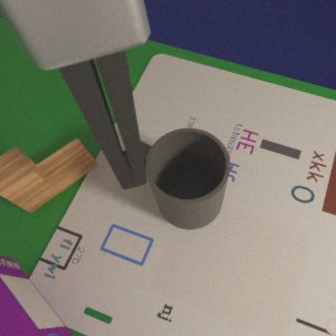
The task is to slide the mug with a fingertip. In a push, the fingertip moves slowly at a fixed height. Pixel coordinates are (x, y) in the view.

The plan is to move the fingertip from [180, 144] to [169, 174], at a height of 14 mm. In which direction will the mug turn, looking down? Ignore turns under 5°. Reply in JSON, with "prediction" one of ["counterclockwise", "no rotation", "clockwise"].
{"prediction": "counterclockwise"}
